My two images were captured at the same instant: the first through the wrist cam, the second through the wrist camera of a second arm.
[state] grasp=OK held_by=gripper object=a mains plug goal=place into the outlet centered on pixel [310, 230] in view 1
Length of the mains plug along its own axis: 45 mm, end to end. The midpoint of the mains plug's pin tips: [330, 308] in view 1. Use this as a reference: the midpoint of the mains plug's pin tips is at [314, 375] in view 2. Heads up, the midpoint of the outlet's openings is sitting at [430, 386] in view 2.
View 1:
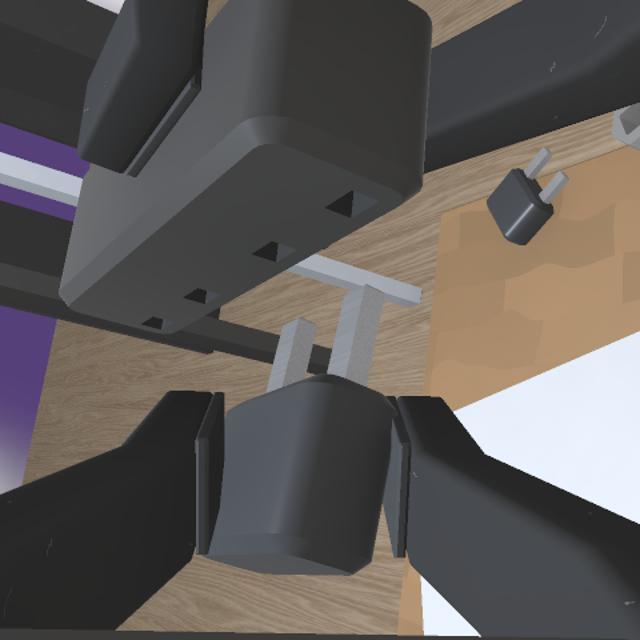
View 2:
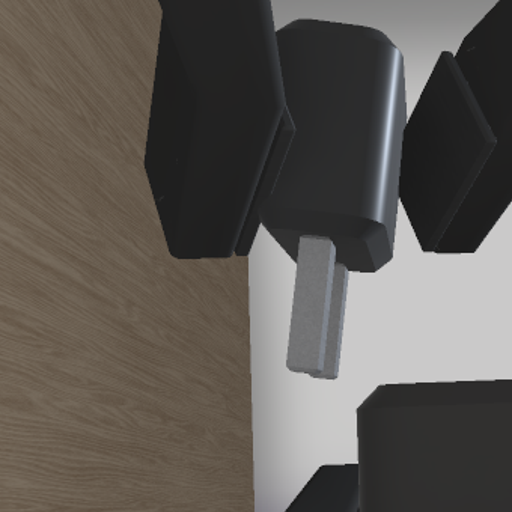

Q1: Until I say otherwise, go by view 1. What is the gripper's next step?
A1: Tilt the mains plug's back end 6.8 degrees to the right and 3.7 degrees away from the viewer, pivoting on its tip. Move the mains plug 4.6 mm to the left and 25.5 mm toward the viewer. Then push it straight in.
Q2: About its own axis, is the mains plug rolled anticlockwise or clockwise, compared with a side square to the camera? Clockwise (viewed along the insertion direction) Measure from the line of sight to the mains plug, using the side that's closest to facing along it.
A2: clockwise
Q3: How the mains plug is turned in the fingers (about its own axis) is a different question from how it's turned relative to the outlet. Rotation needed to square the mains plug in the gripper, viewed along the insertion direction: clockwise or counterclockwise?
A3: Counterclockwise
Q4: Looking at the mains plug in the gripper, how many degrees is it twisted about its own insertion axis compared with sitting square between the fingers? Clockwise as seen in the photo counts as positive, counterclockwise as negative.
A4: 29.8°
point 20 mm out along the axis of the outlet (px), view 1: [296, 358]
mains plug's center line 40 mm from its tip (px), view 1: [279, 534]
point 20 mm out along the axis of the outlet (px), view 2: [424, 224]
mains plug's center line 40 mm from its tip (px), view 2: [343, 99]
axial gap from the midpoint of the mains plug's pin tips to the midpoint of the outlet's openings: 2.7 mm
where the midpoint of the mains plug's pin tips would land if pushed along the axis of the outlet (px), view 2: [314, 394]
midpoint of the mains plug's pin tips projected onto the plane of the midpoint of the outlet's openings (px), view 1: [332, 294]
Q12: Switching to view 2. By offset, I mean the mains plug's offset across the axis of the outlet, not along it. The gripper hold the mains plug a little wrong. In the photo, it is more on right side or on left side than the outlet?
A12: Left side
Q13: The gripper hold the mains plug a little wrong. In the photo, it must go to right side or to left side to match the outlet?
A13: Right side
